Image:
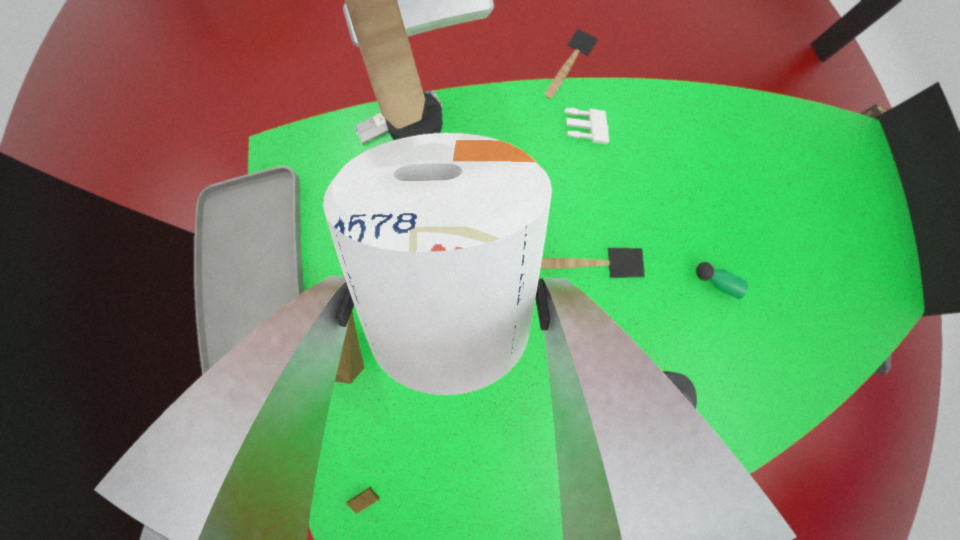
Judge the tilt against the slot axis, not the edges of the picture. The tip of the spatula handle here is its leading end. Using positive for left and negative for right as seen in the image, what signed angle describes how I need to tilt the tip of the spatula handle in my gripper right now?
12°
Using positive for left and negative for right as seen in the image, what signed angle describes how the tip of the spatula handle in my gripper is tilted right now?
-12°
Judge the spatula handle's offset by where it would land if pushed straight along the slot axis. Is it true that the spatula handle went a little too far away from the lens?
Yes
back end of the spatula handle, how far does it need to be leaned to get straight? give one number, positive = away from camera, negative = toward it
-2°
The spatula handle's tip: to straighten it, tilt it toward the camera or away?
Away, by 2°.
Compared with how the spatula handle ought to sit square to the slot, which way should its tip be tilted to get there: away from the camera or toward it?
Away from the camera
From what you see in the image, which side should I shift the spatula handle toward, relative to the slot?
The right
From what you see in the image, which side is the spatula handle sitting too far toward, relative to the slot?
The left
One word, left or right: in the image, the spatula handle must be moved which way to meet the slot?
right
